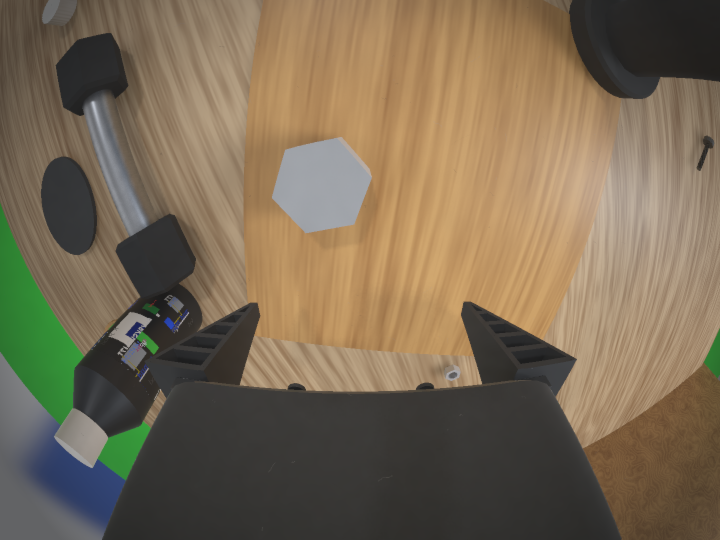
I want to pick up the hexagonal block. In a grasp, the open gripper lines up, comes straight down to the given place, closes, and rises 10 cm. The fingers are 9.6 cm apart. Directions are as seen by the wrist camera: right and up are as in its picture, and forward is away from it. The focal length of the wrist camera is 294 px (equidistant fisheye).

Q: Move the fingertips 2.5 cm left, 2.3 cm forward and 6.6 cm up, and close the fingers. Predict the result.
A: It's held firmly, and lifts cleanly.

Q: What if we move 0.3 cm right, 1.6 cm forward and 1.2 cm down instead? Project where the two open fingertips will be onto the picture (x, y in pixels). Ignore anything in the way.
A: (275, 327) and (456, 326)

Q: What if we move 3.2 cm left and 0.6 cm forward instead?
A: (206, 305) and (393, 308)

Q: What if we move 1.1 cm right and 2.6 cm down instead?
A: (283, 362) and (480, 358)

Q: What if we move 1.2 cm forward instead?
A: (266, 306) and (454, 305)

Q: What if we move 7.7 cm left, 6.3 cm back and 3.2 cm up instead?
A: (49, 236) and (246, 214)

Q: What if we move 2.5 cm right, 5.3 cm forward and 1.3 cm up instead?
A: (323, 278) and (470, 277)

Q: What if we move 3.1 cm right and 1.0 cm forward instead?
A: (325, 307) and (509, 303)

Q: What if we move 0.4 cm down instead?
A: (259, 318) and (461, 317)
